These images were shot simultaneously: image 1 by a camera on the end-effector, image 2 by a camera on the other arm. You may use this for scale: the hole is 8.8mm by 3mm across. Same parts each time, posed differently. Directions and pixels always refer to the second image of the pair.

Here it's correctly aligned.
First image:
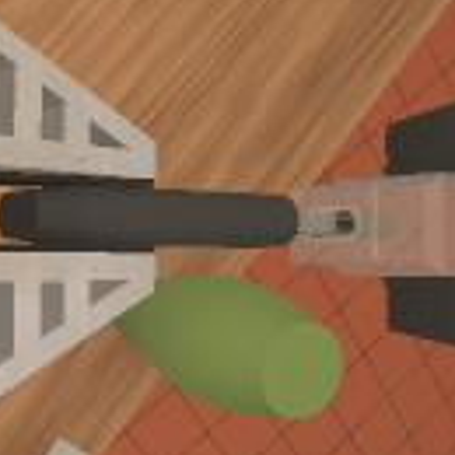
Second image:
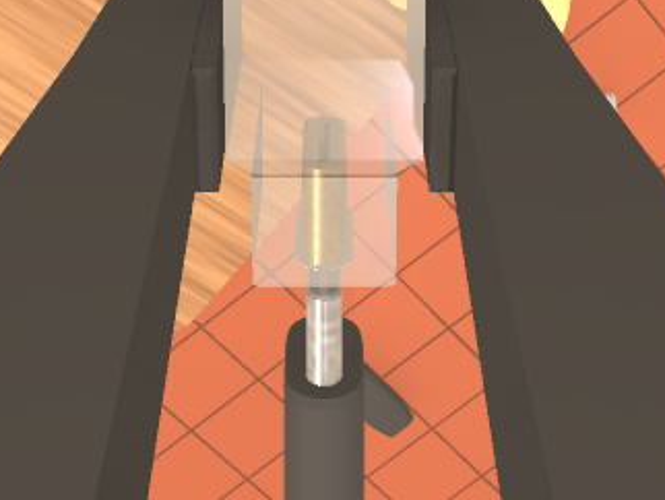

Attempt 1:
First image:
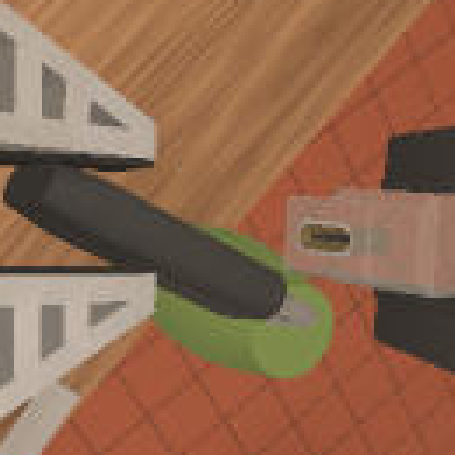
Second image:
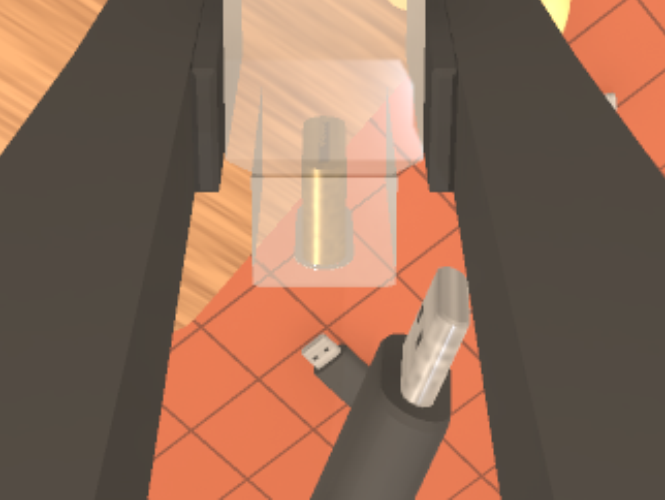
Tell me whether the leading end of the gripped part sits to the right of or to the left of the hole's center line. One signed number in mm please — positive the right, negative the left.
9.3
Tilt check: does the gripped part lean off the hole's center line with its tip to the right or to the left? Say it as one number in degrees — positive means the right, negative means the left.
21.6
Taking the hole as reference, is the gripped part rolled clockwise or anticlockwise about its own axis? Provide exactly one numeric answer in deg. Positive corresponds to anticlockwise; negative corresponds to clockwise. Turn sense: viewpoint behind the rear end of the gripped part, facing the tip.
5.8
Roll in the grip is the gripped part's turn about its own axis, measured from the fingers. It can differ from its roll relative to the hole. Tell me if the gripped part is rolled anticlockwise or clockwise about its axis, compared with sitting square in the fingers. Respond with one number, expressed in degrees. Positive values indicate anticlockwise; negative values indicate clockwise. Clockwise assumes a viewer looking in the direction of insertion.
-0.7
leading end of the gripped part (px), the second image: (454, 293)
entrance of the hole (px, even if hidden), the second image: (324, 233)
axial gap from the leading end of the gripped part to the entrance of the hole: 4.4 mm

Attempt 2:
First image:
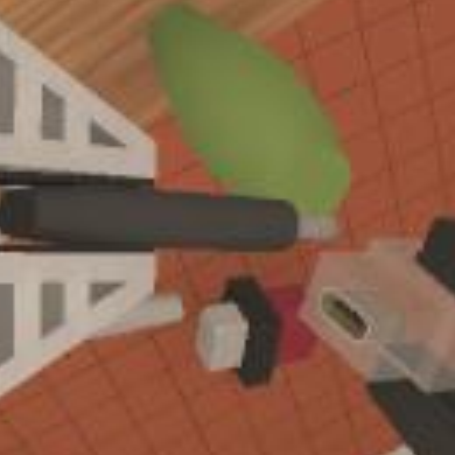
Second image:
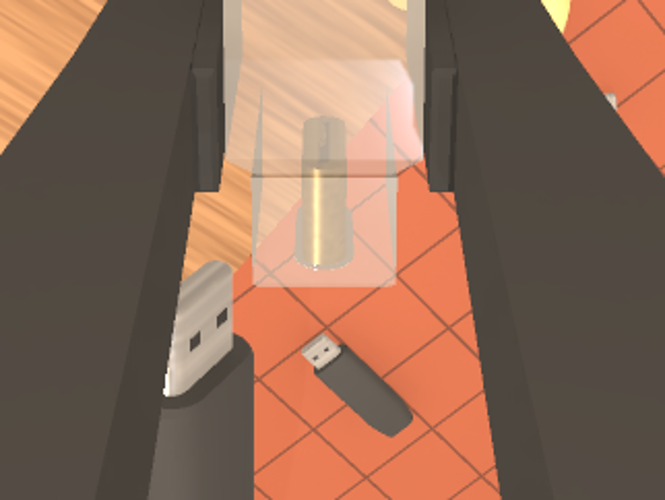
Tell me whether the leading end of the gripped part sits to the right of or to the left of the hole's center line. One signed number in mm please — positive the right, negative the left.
-9.5
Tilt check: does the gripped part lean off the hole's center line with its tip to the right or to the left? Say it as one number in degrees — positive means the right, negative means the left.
0.6
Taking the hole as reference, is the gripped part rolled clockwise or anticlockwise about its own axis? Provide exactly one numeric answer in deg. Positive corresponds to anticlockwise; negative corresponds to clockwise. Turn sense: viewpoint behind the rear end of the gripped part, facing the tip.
29.0
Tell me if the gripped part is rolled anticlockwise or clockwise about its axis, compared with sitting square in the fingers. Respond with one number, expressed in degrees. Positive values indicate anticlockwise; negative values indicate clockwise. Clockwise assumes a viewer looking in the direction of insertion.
0.0
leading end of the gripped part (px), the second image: (194, 285)
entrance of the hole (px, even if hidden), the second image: (324, 233)
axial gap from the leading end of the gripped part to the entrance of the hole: 6.1 mm

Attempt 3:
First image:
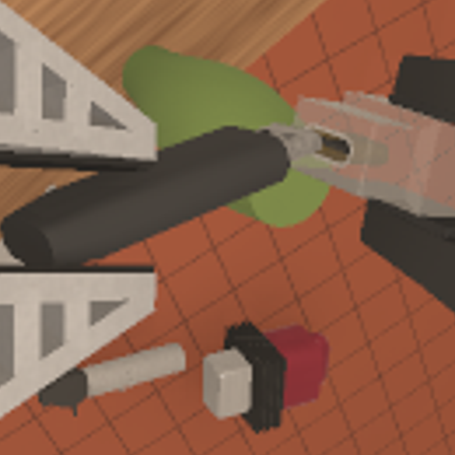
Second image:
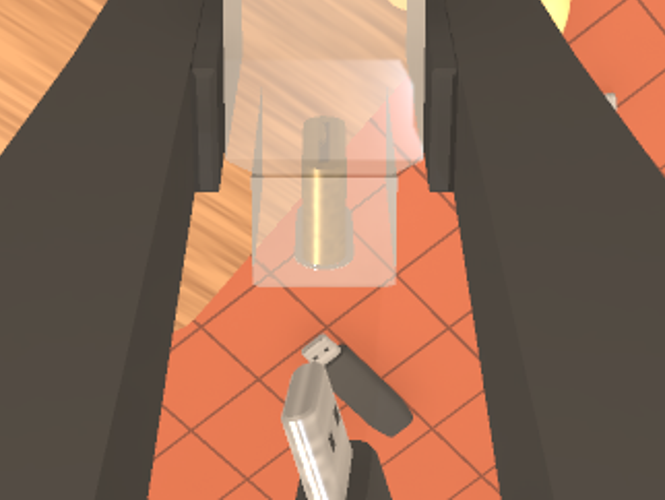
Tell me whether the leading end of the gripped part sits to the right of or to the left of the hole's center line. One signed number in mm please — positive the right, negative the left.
-1.6
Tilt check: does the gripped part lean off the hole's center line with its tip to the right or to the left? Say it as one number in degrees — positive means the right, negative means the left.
-17.8
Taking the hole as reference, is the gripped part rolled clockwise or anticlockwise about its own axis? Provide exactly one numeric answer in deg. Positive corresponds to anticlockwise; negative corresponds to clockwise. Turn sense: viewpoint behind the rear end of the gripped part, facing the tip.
4.2
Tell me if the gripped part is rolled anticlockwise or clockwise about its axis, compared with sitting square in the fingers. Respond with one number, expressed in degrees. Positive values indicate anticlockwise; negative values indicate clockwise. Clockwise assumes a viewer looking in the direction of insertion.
-14.6
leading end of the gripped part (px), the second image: (302, 388)
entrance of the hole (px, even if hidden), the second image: (324, 233)
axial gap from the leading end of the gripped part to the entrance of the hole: 9.2 mm
